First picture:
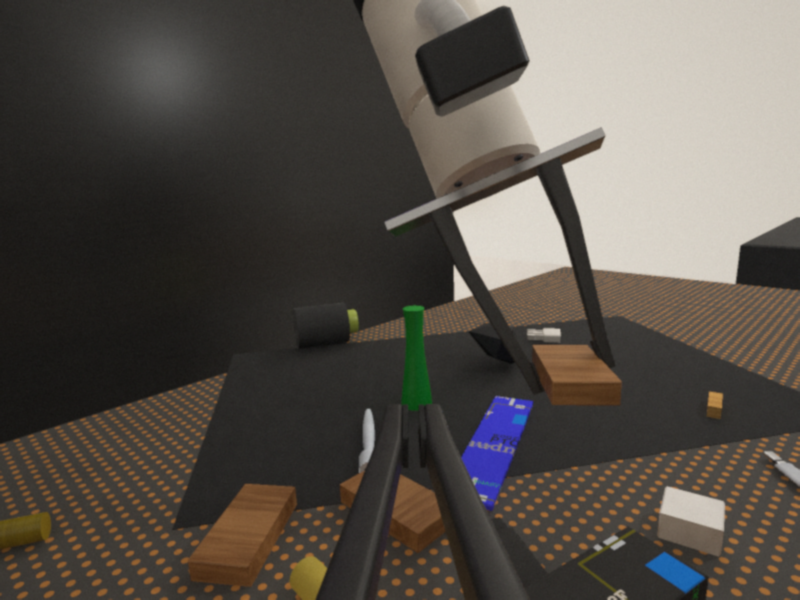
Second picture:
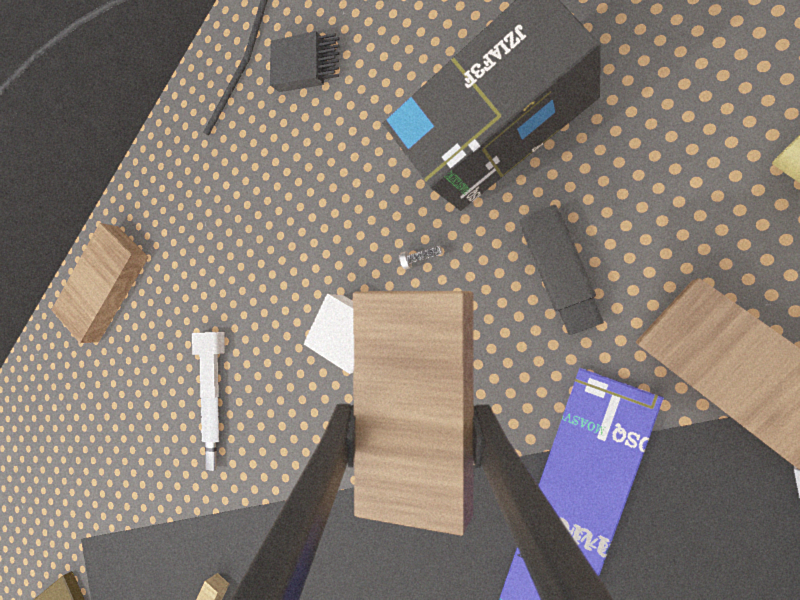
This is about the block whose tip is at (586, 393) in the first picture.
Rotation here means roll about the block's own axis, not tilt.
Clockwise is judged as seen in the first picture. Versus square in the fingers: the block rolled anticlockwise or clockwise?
Clockwise
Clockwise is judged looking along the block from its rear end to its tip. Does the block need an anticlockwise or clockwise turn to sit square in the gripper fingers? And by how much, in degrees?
Clockwise, 21 degrees
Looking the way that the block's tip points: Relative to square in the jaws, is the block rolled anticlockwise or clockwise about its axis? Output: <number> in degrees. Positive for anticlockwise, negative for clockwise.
21
